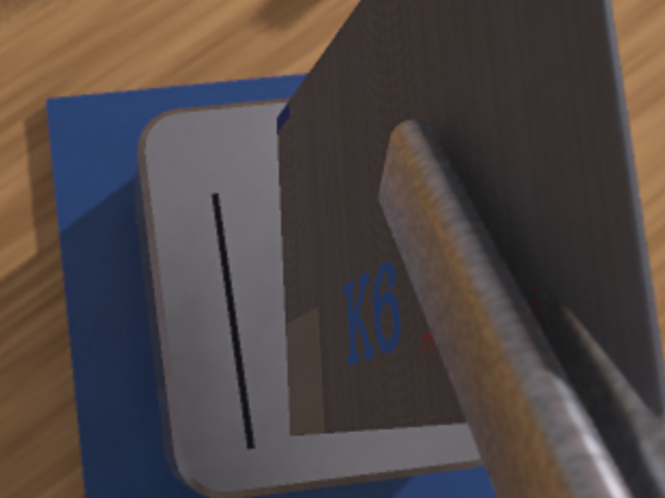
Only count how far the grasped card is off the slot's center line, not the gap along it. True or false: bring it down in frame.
True

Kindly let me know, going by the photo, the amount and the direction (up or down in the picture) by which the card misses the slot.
Up, 2.1 mm

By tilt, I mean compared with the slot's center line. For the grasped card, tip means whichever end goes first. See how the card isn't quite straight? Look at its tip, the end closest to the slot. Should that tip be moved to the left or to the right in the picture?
Right

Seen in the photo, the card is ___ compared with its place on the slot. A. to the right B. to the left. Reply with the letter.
A

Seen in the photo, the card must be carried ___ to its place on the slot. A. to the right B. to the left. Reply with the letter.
B

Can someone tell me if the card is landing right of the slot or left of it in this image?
It's landing right of it.

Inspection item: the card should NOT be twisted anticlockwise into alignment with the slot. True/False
False

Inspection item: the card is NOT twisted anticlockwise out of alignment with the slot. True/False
True
